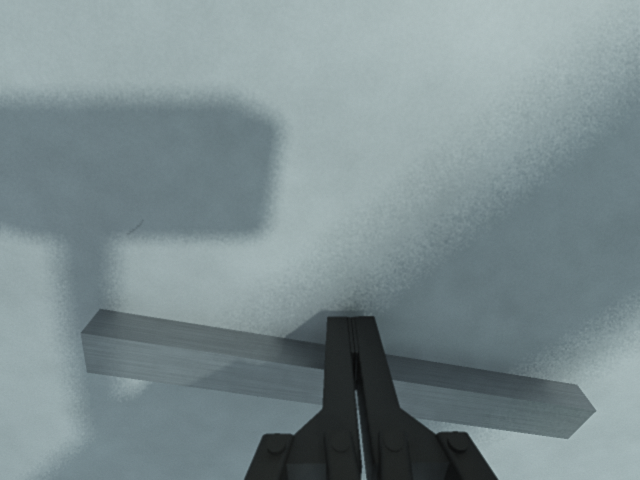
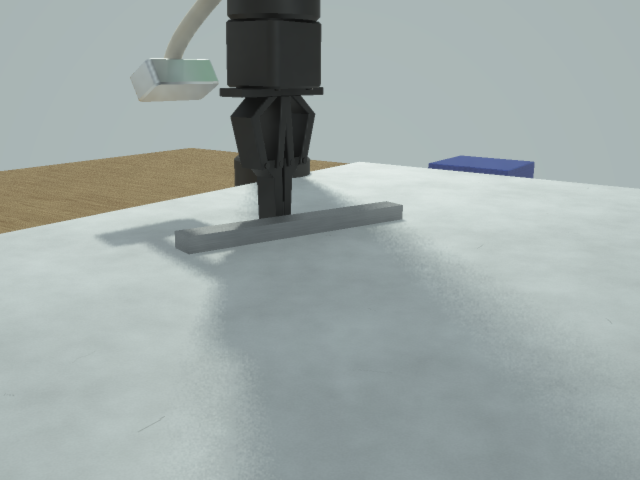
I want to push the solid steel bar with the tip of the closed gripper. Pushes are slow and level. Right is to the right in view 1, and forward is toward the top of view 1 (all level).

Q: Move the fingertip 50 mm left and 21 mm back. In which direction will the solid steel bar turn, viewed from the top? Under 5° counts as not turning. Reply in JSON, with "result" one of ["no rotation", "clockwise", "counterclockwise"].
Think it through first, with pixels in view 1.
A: The push goes from (350, 335) to (220, 374).
In view 1, it goes mostly left.
The center of mass is at (352, 379).
The push's line passes above the center of mass.
Pushing left, above the center of mass, turns it counterclockwise.
Answer: {"result": "counterclockwise"}

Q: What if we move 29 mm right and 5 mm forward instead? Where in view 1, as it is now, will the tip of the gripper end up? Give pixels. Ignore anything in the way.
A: (431, 324)

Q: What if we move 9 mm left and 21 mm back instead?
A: (324, 374)
